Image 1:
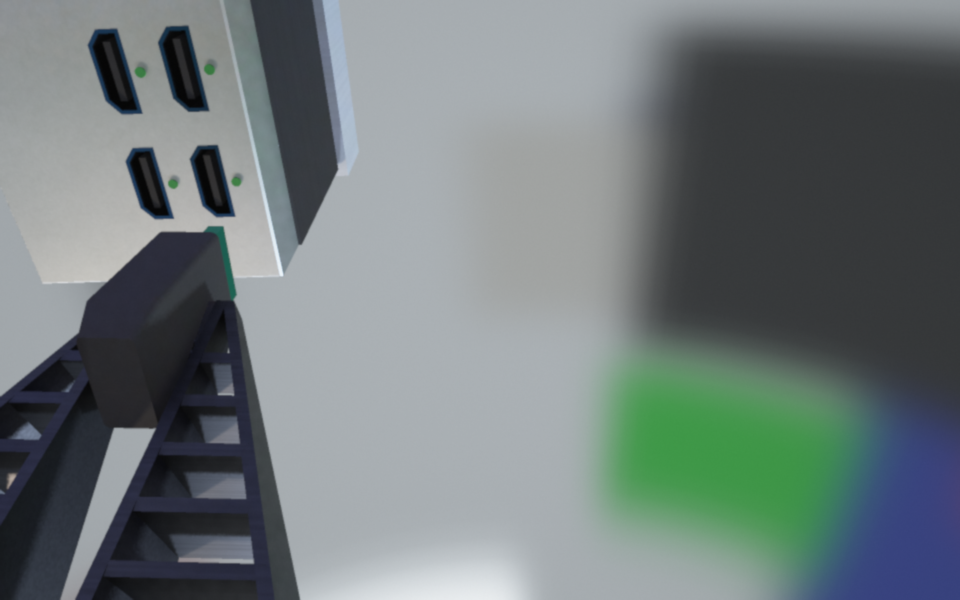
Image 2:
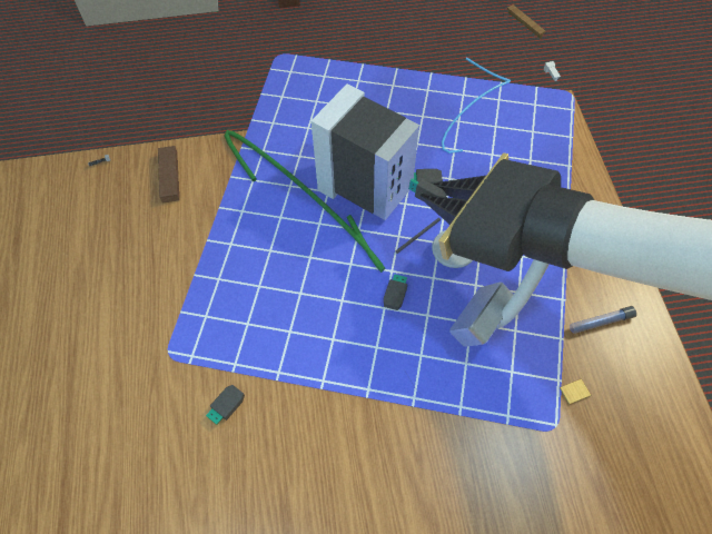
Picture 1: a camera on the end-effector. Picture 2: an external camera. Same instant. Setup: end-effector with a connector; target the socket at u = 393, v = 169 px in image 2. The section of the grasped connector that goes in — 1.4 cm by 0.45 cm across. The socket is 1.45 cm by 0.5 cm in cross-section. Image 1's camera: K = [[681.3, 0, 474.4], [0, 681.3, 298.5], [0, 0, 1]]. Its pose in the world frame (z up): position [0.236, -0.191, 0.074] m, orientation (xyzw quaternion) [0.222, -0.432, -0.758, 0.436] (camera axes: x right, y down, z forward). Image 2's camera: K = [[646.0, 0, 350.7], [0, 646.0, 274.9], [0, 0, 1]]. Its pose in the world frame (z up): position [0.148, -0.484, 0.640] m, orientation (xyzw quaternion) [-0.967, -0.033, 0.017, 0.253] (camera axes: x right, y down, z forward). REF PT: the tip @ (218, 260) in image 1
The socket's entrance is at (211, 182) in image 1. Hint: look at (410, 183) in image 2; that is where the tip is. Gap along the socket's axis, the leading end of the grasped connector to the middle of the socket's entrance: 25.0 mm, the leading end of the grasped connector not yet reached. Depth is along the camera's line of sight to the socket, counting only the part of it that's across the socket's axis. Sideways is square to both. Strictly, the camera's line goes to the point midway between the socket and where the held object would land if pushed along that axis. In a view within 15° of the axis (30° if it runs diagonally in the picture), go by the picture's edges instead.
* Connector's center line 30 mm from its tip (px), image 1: (145, 352)
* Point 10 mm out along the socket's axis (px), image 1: (194, 201)
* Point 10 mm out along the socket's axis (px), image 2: (401, 174)
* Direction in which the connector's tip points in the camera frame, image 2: [-0.83, -0.51, 0.25]
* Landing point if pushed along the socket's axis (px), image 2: (389, 171)
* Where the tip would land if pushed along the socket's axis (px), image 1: (256, 204)

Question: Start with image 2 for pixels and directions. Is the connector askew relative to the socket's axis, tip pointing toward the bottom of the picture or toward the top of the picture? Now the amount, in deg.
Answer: Up, 1°

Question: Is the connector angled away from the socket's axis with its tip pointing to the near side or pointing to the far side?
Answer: Near side

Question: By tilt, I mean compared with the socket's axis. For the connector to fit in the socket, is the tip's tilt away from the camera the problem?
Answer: No

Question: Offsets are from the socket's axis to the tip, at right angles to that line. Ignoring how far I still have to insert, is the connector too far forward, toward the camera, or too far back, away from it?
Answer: It's too far forward.

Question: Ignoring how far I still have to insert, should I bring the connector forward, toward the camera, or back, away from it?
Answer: I should bring it back.

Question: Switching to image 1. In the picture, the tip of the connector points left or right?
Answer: right
